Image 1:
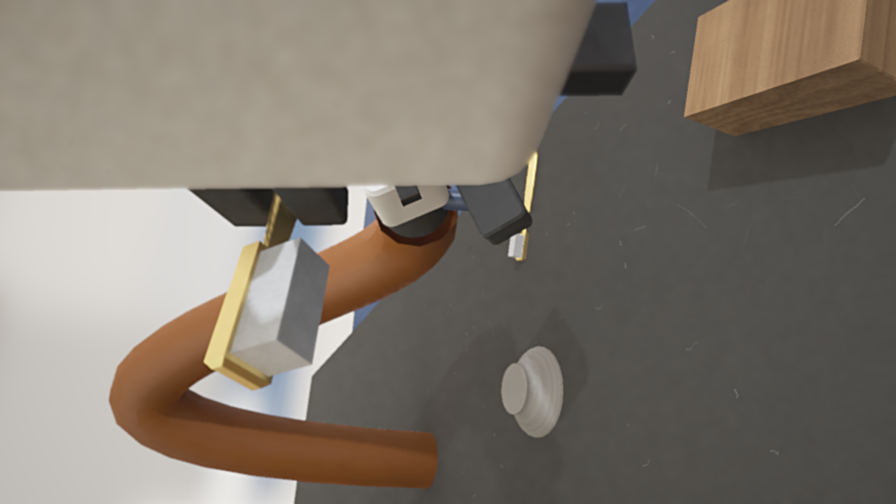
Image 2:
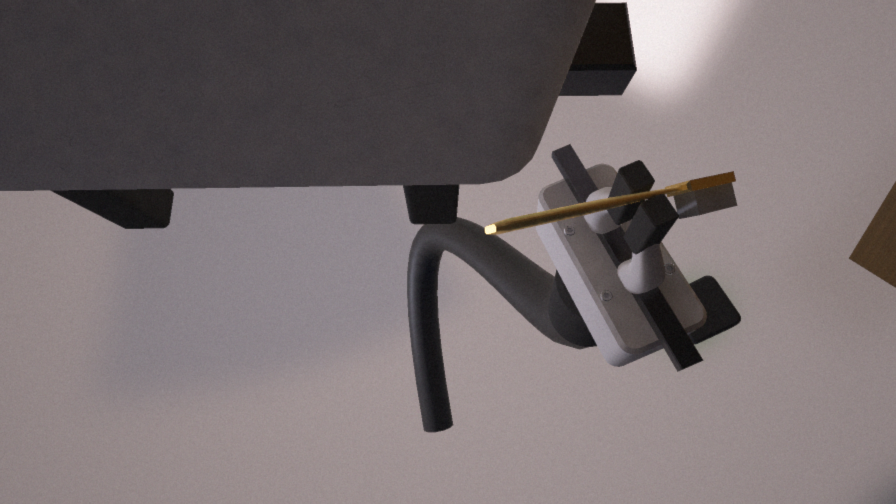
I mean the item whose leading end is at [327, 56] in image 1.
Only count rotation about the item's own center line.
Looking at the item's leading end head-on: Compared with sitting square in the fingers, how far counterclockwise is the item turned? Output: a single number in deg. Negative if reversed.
-25

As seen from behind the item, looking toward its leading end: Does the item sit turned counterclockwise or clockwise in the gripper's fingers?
Counterclockwise

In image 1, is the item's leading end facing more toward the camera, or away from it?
Away

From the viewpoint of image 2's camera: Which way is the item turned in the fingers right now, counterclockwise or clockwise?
Clockwise

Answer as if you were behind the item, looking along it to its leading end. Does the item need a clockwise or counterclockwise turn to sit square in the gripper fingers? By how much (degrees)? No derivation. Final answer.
25° clockwise
